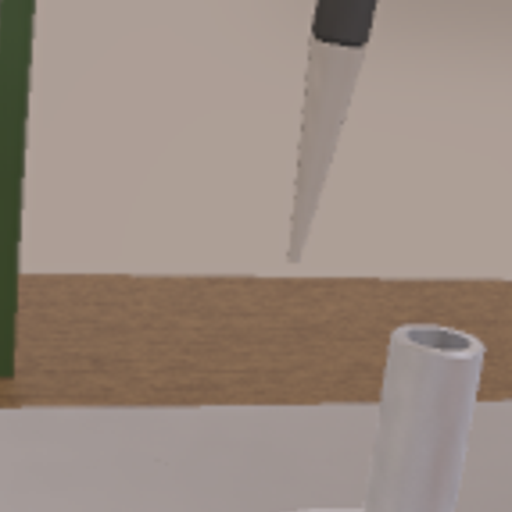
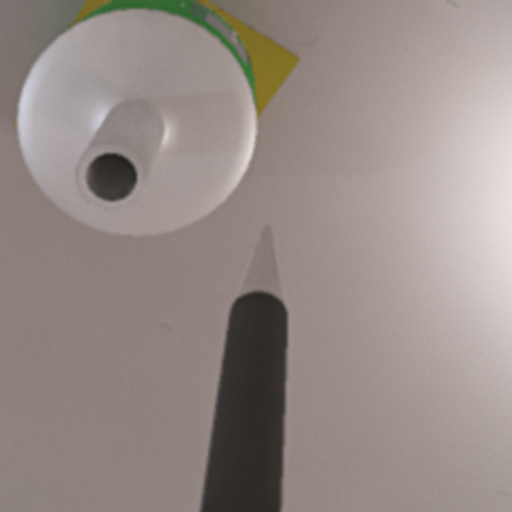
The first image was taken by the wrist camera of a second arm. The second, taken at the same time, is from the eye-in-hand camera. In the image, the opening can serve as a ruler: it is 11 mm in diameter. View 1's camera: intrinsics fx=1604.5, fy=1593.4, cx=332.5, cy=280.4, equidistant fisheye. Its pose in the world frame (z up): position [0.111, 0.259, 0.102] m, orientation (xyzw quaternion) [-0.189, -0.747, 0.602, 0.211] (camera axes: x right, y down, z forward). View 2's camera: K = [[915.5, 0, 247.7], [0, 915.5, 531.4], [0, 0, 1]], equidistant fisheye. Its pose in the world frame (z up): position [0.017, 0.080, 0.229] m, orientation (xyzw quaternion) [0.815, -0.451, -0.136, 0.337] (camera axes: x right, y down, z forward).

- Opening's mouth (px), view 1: [438, 339]
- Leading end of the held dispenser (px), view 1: [293, 262]
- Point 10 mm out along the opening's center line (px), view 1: [447, 281]
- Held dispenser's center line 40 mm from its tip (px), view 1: [338, 42]
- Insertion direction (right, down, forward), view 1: [-0.14, 0.95, 0.27]
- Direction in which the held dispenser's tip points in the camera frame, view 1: [-0.20, 0.95, 0.26]
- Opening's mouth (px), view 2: [111, 177]
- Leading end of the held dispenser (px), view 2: [266, 228]
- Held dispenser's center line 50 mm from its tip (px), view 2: [256, 343]
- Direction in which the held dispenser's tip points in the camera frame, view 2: [0.05, -0.65, 0.76]
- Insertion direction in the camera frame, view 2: [0.00, -0.63, 0.77]
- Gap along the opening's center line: 4 mm
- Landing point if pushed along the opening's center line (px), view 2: [266, 222]
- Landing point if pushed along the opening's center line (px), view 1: [290, 281]

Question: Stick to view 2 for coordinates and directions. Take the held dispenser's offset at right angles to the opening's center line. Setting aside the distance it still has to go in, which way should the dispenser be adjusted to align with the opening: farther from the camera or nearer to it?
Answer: Nearer

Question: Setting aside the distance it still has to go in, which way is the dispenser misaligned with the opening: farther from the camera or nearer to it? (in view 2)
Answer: Farther

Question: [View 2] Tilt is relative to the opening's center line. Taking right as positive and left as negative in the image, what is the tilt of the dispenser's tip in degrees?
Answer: 3°

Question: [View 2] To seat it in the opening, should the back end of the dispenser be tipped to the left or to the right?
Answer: right

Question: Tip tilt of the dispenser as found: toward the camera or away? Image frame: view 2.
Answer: As found, the tip is tilted 2° toward the camera.

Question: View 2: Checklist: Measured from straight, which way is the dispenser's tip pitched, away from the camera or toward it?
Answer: The tip is pitched 2° toward the camera.
